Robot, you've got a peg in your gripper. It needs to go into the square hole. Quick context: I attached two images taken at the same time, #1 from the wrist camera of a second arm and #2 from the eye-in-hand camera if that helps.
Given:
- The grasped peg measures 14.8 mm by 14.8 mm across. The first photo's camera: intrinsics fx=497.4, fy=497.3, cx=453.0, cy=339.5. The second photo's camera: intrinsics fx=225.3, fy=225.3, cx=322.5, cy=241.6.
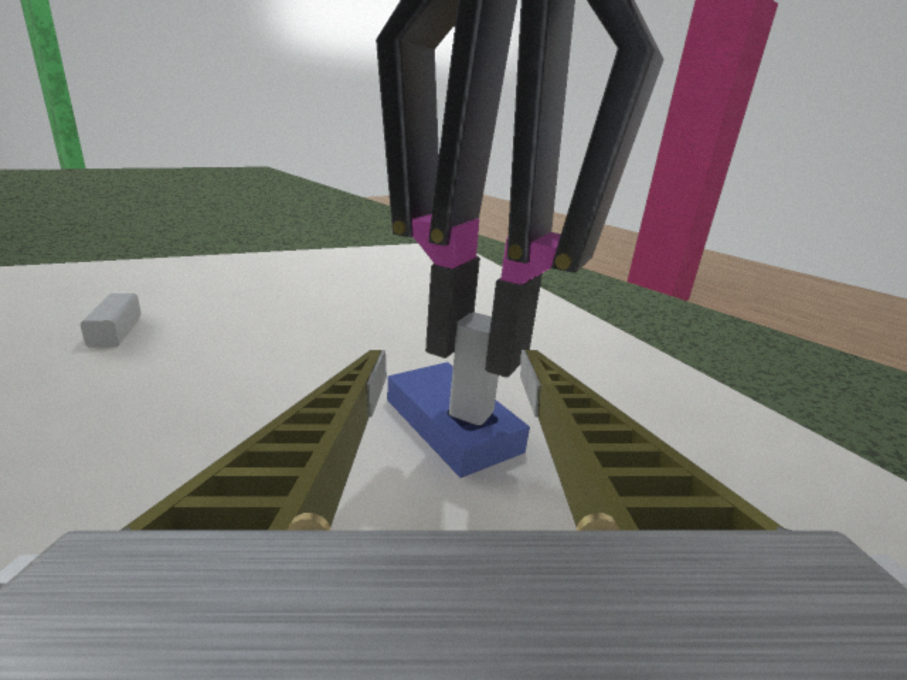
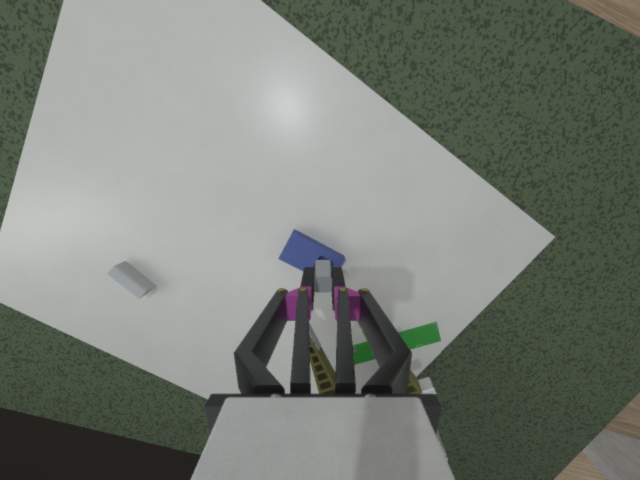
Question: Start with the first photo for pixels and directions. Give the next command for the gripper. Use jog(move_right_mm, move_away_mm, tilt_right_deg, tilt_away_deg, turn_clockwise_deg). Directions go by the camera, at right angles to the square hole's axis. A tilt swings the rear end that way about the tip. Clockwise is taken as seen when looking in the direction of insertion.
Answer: jog(0.6, 0.2, 0, 0, 29)
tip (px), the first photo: [471, 411]
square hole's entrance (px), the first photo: [472, 416]
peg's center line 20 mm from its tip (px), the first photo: [476, 367]
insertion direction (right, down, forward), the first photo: [-0.08, 0.90, 0.42]
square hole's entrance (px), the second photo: [323, 265]
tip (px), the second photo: [322, 266]
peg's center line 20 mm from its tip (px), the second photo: [322, 275]
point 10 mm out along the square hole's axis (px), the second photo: [323, 269]
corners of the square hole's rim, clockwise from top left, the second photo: [320, 254], [334, 262], [326, 275], [312, 268]
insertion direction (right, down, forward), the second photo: [0.00, -0.28, 0.96]
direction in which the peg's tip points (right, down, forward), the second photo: [0.00, -0.28, 0.96]
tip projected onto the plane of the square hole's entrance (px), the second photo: [322, 265]
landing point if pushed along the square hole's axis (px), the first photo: [471, 416]
